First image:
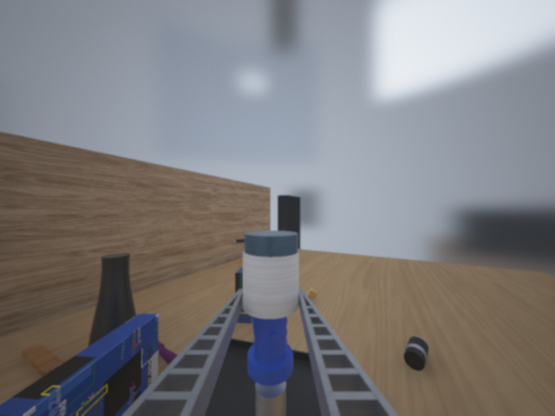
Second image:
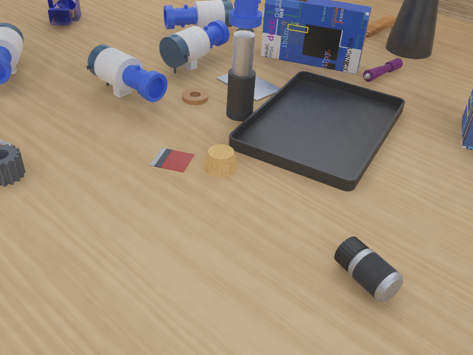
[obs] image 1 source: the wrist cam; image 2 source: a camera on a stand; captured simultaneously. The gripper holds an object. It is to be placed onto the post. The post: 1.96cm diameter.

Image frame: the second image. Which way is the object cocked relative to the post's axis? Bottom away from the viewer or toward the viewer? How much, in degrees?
0 degrees
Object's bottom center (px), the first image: [270, 366]
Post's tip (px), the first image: [270, 383]
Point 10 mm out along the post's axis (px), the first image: [270, 368]
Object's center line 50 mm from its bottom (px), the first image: [270, 288]
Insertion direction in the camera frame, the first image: [0.00, 1.00, -0.02]
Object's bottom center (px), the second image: [245, 22]
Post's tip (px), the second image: [244, 34]
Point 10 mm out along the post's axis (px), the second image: [244, 23]
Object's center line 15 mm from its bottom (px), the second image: [246, 5]
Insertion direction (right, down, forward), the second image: [-0.05, 0.79, 0.61]
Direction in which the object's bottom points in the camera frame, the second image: [-0.05, 0.79, 0.61]
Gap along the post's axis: 10.8 mm
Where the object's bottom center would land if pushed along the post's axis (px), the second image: [244, 34]
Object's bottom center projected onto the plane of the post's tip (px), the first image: [270, 383]

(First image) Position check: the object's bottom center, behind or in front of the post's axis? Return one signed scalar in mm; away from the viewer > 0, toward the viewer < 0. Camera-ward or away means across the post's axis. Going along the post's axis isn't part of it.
0.0
